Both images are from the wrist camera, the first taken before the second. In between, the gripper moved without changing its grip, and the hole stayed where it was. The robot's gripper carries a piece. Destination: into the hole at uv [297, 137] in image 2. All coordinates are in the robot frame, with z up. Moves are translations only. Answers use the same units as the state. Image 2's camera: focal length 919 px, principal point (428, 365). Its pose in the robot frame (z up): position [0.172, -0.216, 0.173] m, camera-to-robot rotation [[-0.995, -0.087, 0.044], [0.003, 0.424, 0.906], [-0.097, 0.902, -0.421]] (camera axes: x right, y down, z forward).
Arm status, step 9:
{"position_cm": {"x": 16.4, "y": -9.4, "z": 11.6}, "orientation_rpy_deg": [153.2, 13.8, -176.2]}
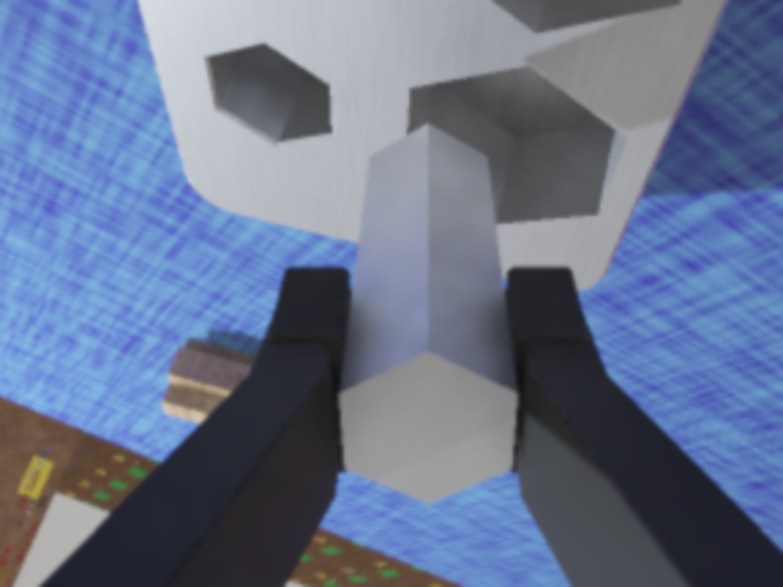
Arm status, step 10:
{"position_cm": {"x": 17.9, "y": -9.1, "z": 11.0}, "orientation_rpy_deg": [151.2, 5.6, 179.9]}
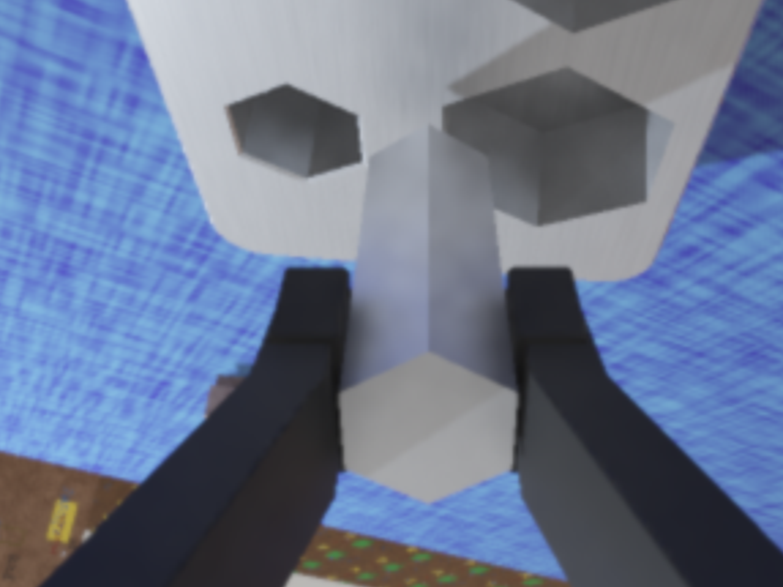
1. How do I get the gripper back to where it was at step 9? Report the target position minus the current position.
{"x": -1.5, "y": -0.3, "z": 0.6}
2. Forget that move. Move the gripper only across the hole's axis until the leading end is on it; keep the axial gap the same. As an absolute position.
{"x": 20.8, "y": -8.7, "z": 11.0}
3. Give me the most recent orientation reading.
[151.2, 5.6, 179.9]
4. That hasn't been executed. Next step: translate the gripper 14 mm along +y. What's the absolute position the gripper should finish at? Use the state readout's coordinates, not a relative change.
{"x": 17.9, "y": -7.7, "z": 11.0}
